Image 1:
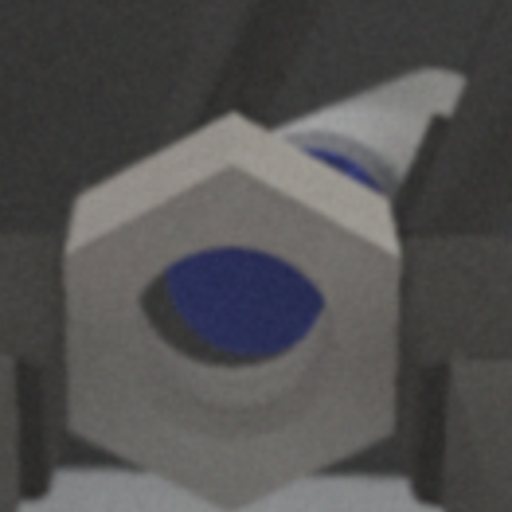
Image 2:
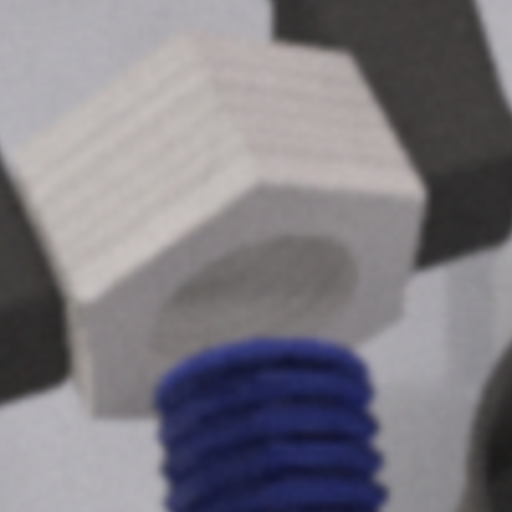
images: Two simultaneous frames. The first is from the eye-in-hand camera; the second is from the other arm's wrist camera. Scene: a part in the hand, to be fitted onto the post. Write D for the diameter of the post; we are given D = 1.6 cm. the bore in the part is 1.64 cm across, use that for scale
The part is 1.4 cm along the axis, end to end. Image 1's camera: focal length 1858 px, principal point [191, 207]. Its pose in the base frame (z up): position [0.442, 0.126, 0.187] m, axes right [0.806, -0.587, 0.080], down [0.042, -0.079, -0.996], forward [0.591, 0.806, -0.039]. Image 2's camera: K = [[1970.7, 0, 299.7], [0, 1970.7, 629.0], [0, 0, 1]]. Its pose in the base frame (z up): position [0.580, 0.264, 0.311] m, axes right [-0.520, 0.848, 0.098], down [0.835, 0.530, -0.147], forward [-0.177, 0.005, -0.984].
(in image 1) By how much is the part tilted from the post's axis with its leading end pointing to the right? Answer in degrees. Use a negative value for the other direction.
-15

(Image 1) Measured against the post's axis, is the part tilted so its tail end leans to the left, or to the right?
right

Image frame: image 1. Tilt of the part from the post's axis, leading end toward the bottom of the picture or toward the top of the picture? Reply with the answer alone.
up

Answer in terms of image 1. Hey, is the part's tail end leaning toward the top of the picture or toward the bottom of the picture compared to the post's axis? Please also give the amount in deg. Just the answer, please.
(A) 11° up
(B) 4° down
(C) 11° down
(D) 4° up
C
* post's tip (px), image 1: [248, 269]
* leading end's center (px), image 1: [231, 280]
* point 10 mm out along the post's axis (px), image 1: [216, 291]
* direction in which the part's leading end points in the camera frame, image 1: [0.02, -0.33, 0.94]
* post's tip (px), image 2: [261, 380]
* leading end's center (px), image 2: [253, 312]
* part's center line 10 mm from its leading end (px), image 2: [201, 207]
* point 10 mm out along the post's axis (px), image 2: [246, 252]
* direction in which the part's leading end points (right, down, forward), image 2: [0.39, 0.83, -0.39]
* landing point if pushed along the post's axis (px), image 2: [261, 379]
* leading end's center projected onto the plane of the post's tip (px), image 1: [248, 269]
